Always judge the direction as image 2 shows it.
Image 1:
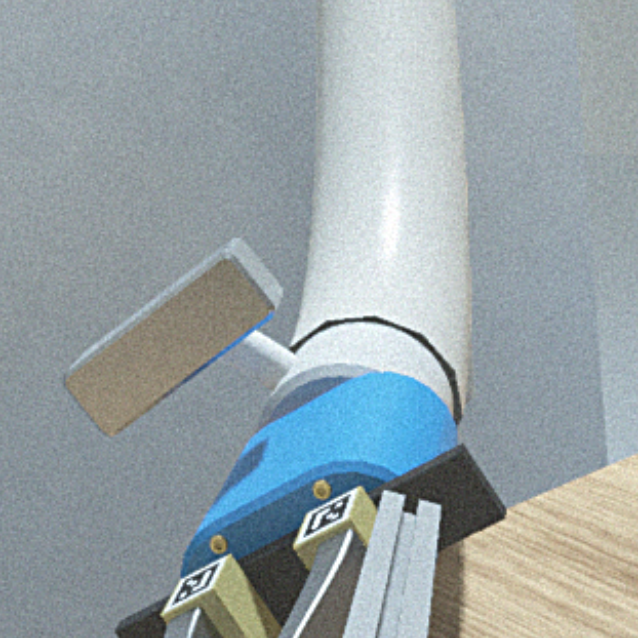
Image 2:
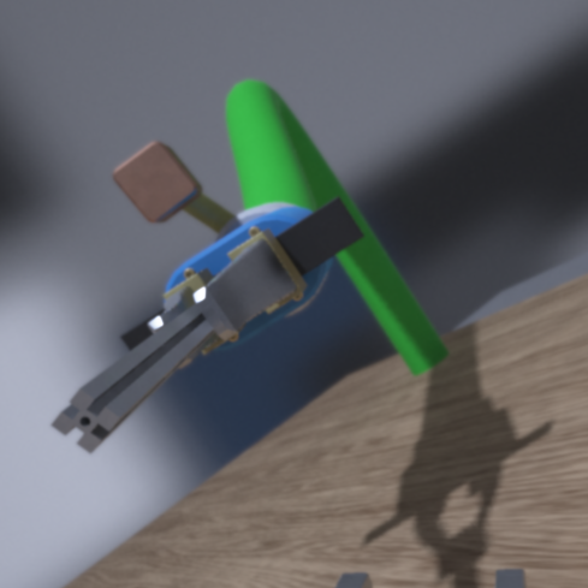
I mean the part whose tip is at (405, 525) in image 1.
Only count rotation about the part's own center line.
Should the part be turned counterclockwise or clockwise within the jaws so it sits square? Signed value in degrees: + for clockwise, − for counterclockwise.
18

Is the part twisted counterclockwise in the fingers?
Yes
